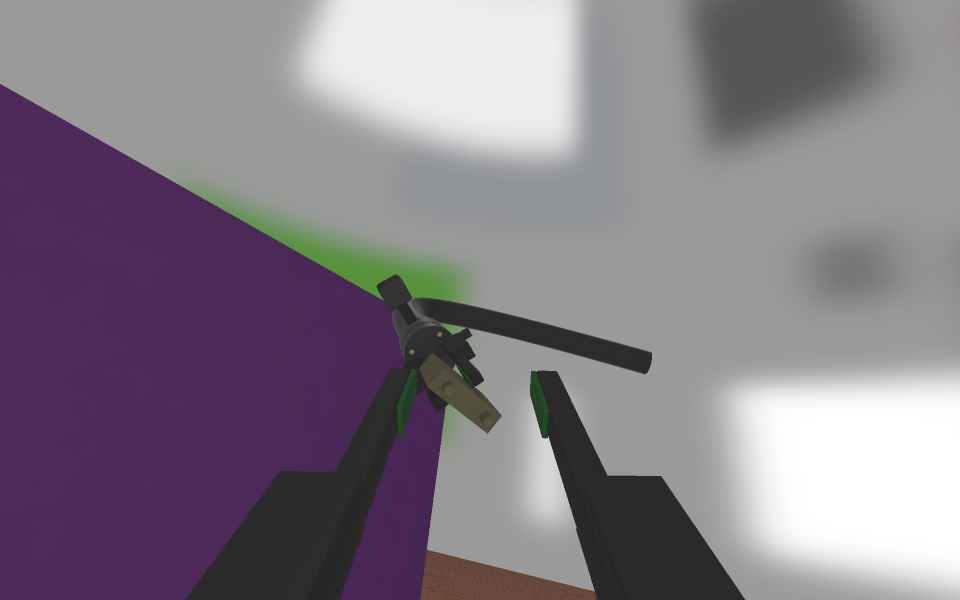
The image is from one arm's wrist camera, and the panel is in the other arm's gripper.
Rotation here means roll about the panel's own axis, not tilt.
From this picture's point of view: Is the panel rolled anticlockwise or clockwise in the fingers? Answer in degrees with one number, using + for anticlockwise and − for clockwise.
18

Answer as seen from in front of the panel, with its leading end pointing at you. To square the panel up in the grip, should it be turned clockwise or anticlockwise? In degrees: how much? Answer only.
clockwise, 18°

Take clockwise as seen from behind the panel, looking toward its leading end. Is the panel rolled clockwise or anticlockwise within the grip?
clockwise

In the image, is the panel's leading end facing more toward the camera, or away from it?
toward

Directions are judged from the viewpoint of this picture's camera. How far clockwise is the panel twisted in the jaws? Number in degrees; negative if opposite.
-18
